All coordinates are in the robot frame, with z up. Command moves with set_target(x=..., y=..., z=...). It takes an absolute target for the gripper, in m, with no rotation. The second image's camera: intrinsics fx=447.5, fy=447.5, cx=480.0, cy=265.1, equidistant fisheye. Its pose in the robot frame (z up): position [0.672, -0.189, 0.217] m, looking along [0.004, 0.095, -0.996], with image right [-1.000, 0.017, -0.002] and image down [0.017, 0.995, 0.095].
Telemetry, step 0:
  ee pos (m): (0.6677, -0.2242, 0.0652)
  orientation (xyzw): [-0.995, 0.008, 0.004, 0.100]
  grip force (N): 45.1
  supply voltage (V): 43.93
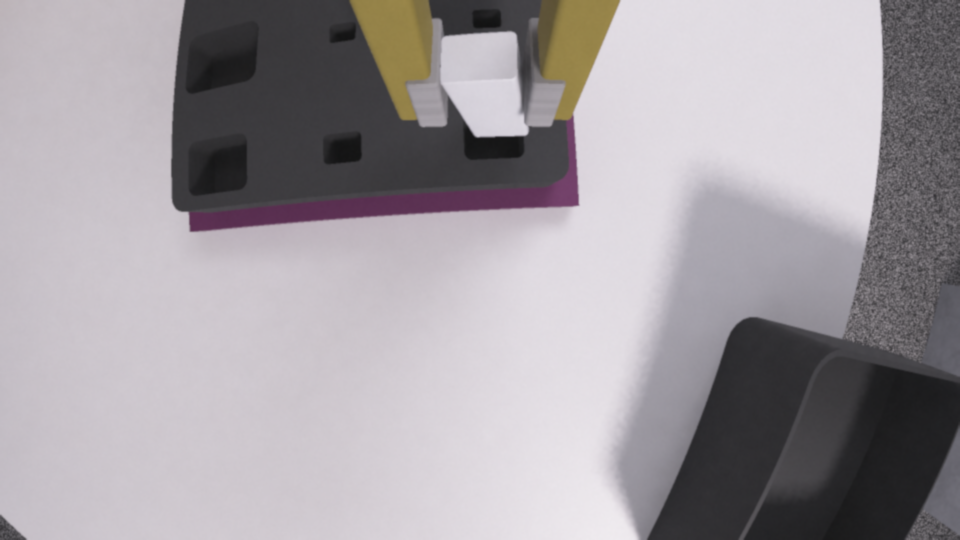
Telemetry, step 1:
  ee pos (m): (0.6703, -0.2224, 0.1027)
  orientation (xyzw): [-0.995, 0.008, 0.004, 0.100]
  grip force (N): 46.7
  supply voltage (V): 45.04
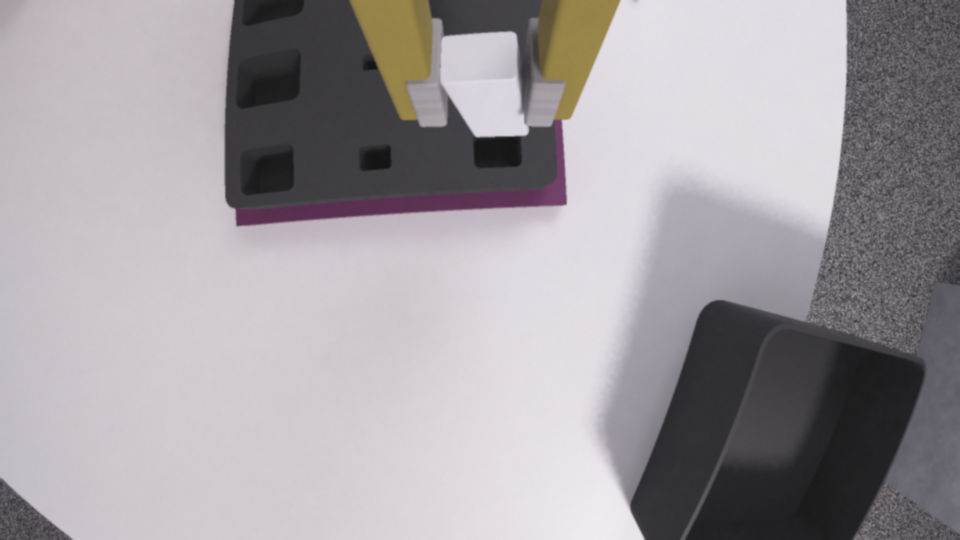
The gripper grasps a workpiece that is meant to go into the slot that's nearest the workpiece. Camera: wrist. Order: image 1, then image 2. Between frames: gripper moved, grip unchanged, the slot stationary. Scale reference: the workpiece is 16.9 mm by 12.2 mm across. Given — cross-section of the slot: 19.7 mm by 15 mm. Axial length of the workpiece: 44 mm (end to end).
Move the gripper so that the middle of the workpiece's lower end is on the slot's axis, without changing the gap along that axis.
set_target(x=0.6697, y=-0.2199, z=0.1027)
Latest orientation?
[-0.995, 0.008, 0.004, 0.100]
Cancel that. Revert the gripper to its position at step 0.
set_target(x=0.6677, y=-0.2242, z=0.0652)
